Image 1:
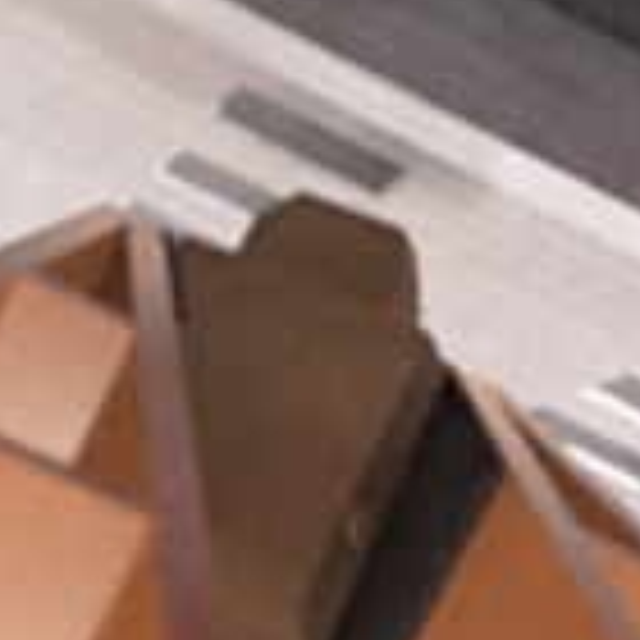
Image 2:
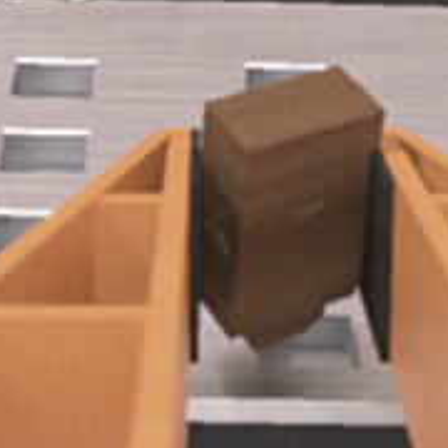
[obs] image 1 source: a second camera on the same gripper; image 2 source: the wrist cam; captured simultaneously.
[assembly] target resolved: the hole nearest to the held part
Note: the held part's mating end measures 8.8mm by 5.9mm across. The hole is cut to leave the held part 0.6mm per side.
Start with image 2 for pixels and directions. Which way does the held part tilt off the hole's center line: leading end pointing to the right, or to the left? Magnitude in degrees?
left, 2°
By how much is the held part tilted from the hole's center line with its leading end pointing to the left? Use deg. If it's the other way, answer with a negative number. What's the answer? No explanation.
2
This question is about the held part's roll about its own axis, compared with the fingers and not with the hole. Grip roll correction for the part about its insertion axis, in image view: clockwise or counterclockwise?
clockwise
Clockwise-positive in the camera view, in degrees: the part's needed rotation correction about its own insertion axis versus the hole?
28°
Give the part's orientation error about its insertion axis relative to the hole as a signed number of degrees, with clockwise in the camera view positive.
-28°
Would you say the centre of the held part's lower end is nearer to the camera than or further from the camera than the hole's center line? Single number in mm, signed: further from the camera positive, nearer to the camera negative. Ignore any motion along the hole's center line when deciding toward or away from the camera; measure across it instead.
-2.0
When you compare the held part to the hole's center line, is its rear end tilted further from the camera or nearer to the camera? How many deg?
further, 2°
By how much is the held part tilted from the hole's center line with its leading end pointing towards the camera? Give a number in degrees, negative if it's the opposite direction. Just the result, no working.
2
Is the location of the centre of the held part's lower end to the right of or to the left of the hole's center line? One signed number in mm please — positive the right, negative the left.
-3.7
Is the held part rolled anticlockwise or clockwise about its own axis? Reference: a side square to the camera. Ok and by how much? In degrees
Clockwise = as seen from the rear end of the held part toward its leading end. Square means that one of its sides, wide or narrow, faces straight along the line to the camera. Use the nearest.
anticlockwise, 36°
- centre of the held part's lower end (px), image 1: [359, 222]
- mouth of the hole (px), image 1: [309, 146]
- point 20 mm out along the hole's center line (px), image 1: [157, 481]
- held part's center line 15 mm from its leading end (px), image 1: [236, 473]
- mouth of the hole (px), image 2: [304, 337]
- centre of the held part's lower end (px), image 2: [269, 328]
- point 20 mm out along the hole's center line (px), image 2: [319, 194]
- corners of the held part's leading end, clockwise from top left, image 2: [232, 324], [284, 305], [305, 332], [253, 351]
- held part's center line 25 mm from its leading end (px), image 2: [292, 132]
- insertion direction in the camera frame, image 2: [-0.03, 0.79, 0.61]
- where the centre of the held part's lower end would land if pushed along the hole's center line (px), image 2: [267, 348]
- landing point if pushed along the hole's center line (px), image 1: [381, 173]
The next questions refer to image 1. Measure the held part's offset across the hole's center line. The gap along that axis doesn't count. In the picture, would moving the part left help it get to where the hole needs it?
Yes
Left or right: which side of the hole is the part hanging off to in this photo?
right
